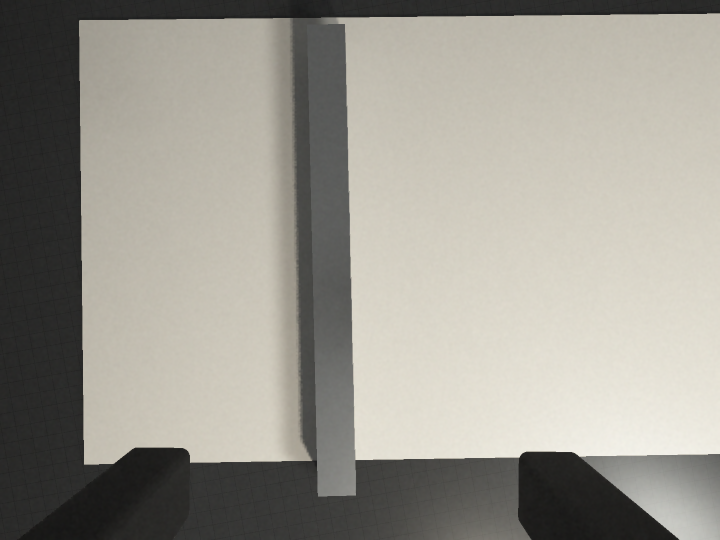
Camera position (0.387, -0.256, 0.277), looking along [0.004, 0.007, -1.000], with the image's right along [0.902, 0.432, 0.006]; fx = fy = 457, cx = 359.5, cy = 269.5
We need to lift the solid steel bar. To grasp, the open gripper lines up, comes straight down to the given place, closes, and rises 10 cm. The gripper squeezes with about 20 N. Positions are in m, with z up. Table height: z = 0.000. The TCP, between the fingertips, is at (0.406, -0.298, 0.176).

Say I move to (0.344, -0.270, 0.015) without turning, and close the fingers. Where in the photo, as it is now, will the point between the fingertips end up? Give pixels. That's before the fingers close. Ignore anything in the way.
(280, 261)

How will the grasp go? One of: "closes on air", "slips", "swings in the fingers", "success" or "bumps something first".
bumps something first

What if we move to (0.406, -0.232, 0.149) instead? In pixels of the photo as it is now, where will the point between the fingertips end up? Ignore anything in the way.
(457, 223)

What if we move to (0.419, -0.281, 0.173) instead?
(440, 430)
